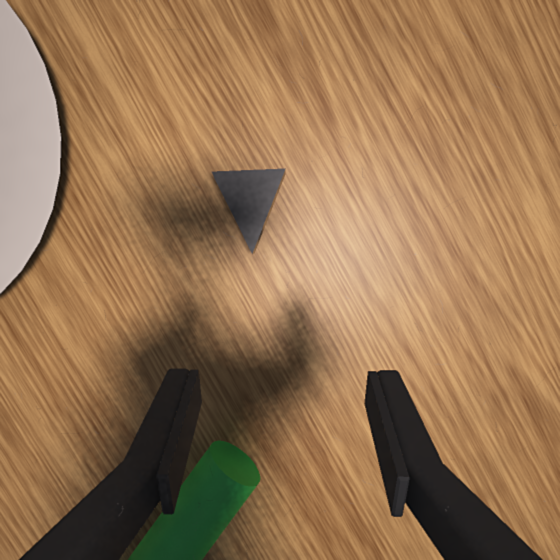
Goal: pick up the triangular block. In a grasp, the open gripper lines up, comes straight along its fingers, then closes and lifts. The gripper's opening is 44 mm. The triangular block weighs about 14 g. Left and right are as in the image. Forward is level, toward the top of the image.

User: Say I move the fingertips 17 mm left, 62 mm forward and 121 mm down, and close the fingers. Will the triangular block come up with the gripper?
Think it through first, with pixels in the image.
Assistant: Open fingertips: [211, 195] and [293, 195]
Their height above the table: 10 mm
Way in: clear.
The fingers overlap it by 12 mm from their tips.
Width at the pads: 31 mm
Once gripped, the pads press on it about 25° from head-on.
Weight: about 14 g
Center of mass: [251, 200]
The pads can hold that.
Answer: Yes

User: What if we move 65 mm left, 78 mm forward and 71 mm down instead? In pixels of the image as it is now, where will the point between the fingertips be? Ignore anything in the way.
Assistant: [127, 144]

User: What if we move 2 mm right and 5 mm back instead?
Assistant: [290, 404]

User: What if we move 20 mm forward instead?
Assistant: [283, 311]

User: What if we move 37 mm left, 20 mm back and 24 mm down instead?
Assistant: [169, 420]

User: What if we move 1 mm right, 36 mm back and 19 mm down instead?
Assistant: [286, 474]

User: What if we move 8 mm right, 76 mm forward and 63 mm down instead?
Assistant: [304, 147]

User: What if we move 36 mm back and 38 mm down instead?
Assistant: [283, 447]

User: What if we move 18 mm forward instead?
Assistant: [283, 321]
